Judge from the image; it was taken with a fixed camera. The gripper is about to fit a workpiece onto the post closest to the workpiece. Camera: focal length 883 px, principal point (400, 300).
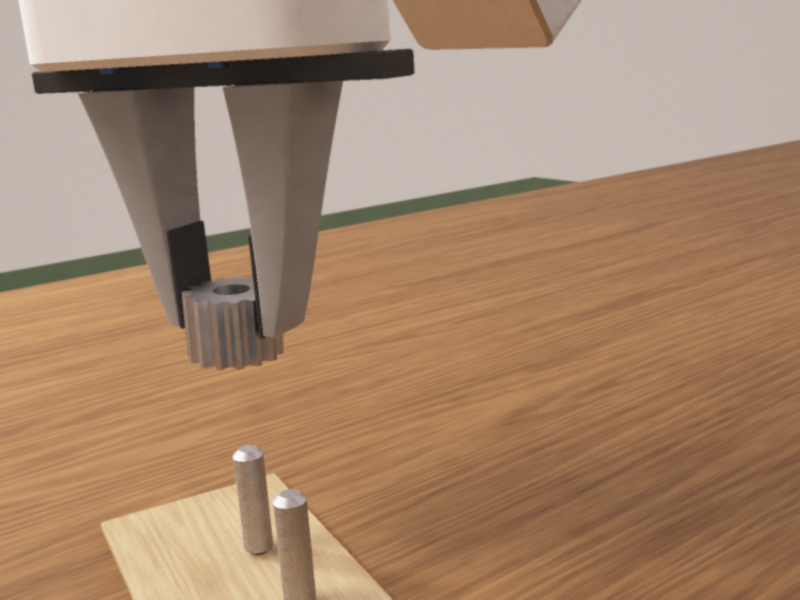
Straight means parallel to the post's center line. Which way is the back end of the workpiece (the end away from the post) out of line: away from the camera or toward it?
Toward it
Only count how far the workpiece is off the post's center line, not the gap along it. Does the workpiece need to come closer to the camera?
Yes.
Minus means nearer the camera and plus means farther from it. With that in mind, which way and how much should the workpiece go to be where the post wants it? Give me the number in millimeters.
-1.7 mm
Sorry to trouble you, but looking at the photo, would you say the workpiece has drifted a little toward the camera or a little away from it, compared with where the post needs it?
away
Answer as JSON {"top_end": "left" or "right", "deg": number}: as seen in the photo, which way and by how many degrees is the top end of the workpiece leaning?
{"top_end": "right", "deg": 2}
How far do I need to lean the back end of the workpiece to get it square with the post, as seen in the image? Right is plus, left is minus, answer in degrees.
-2°
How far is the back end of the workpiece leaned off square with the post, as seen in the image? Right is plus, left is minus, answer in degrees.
2°
